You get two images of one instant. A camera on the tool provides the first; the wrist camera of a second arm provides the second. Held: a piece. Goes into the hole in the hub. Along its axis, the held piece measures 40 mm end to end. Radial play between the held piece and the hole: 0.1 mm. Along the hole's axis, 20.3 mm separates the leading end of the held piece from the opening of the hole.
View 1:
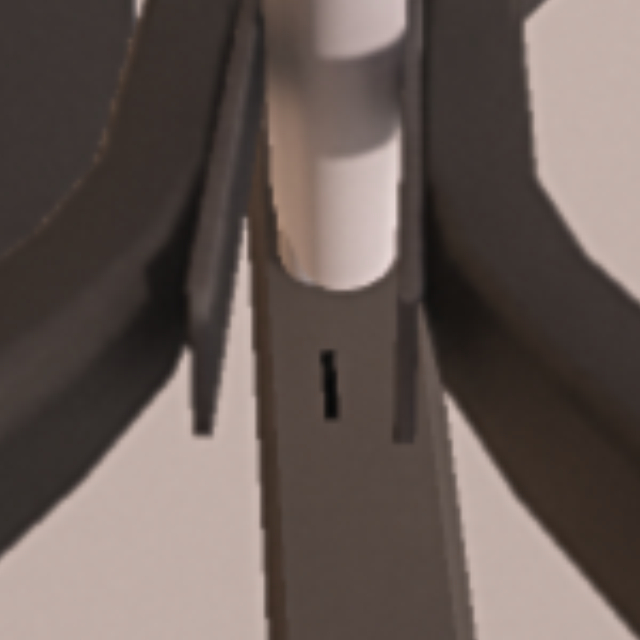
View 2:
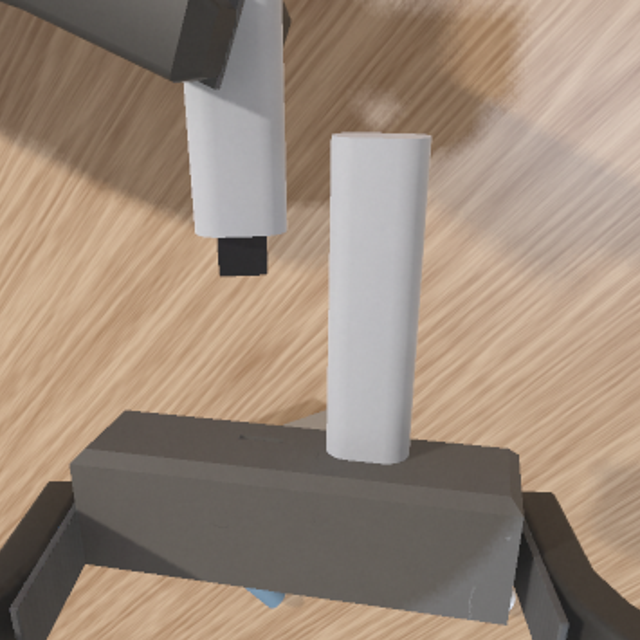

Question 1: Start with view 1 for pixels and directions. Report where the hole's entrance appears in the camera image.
[329, 384]

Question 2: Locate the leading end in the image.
[333, 258]

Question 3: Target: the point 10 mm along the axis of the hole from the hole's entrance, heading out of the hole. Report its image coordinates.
[327, 318]

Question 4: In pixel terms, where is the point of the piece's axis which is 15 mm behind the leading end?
[332, 130]

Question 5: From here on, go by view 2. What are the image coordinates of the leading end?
[243, 274]

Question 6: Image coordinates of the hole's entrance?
[260, 438]

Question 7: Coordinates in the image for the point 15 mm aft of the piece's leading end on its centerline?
[236, 128]

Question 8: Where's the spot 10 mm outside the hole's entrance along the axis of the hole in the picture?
[258, 362]

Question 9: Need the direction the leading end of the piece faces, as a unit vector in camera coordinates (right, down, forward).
[0.01, 0.90, 0.45]

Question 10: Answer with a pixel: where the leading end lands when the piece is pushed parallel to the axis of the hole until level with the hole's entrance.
[249, 439]

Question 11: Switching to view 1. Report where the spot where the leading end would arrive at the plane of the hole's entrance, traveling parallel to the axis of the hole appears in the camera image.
[337, 400]

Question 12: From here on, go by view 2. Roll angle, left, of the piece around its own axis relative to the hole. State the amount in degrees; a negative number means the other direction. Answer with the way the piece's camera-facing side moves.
-19

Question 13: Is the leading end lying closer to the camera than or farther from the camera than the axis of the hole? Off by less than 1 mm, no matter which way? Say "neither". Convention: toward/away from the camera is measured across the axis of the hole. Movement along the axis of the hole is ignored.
neither

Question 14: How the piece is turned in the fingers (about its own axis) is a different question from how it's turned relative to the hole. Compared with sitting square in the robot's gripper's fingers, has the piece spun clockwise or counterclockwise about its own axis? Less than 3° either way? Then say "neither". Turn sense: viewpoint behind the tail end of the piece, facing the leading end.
Counterclockwise
